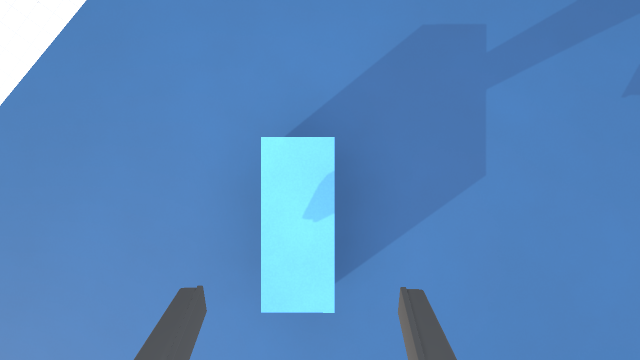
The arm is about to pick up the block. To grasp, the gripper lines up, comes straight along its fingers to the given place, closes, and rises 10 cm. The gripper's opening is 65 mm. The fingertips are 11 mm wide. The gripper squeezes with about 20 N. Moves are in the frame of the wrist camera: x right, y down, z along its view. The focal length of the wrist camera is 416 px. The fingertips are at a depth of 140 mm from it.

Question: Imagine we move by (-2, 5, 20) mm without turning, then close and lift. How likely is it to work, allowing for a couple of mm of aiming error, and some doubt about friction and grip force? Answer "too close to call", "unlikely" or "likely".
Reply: too close to call

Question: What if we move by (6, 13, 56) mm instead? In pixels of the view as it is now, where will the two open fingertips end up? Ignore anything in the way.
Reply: (251, 291) and (389, 292)

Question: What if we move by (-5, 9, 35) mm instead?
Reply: (215, 294) and (370, 295)

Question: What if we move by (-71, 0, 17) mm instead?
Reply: (27, 285) and (199, 286)

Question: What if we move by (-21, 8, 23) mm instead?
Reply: (168, 303) and (334, 304)

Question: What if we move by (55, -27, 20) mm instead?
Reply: (361, 212) and (530, 213)

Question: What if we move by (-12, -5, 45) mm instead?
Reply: (205, 257) and (352, 258)

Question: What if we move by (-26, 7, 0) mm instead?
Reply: (128, 318) and (321, 319)

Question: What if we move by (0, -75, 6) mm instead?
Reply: (209, 80) and (395, 80)
